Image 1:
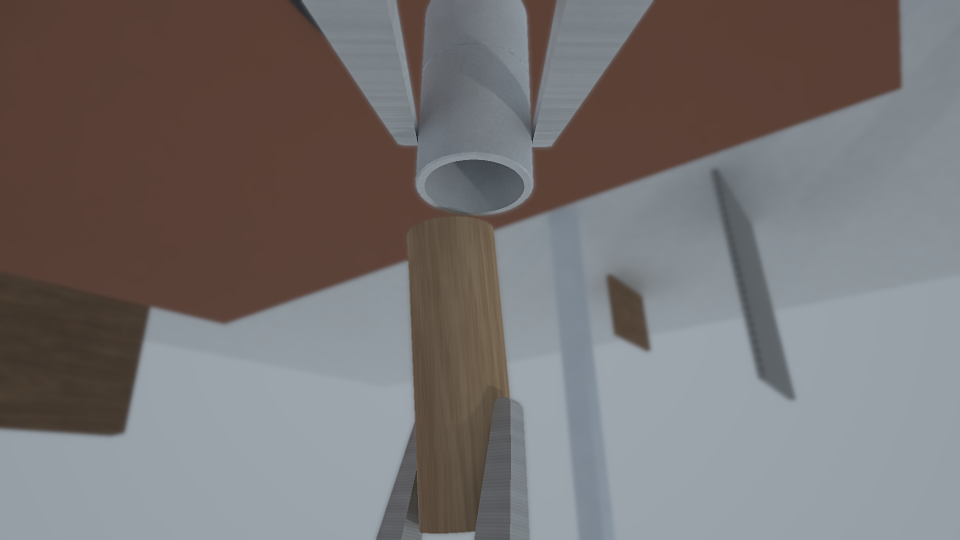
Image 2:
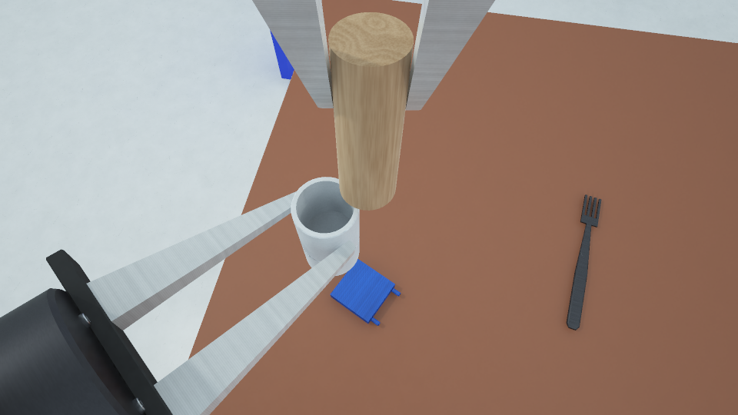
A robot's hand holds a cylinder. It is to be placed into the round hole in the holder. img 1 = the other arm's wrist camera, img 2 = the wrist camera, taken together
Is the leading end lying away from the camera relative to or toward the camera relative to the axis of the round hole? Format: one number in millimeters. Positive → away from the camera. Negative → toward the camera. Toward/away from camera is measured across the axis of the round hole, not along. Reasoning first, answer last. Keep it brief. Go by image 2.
Image 2: leading end at [367, 186], round hole at [325, 206]
Image 1: leading end at [450, 234], round hole at [474, 188]
Let g be the gap along the axis, d the offset away from image 2's camera, and s the offset to the right in image 2
s ≈ 17.1 mm
In image 2 it looks 5.0 mm out along the axis: 0.43 g + 0.89 d - 0.1 s = 5.0
In image 1 it looks 11.7 mm out along the axis: 0.85 g + 0.33 d + 0.41 s = 11.7
Solving: g = 3.2 mm, d = 6.0 mm
So: 6.0
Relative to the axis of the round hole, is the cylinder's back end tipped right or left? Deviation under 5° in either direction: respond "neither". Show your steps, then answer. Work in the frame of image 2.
Leading end at [367, 186]
50 mm back along its center line: [369, 89]
If it were straight, that would be at [370, 104]
The difference has a component of 0.7 px right
At about 3.43 px/mm, that's 0.7 / 3.43 = 0.2 mm
Its back end leans asin(0.2 / 50) = 0° that way
So: neither
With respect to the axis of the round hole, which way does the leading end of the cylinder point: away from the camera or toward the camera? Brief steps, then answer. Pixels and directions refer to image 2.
Leading end at [367, 186]
50 mm back along its center line: [369, 89]
If it were straight, that would be at [370, 104]
The difference has a component of 15.7 px away from the camera
At about 2.74 px/mm, that's 15.7 / 2.74 = 5.7 mm
Its back end leans asin(5.7 / 50) = 7° that way, so its leading end points toward the camera
So: Toward
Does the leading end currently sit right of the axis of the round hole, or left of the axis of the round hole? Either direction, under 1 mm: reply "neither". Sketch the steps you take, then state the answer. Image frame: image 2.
Leading end at [367, 186], round hole at [325, 206]
Gap along the axis ≈ 3.2 mm
Pushed straight in, it lands at [367, 190]
Its miss has a component of 43.3 px right
Scale that way ≈ 2.53 px/mm
Offset = 43.3 / 2.53 = 17.1 mm
So: Right
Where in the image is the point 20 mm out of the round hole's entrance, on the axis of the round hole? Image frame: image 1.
[473, 268]
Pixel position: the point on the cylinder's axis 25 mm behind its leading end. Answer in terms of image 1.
[457, 331]
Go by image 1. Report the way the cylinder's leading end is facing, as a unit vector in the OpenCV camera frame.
[-0.08, -0.94, 0.33]
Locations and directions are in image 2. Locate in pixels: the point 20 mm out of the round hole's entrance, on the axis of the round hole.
[321, 181]
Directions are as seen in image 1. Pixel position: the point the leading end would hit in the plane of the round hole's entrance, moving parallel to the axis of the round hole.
[451, 223]
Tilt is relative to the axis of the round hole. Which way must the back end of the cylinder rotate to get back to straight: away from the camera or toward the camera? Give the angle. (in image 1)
Toward the camera, 4°
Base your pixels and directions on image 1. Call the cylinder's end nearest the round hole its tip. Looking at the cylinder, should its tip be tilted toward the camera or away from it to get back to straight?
away
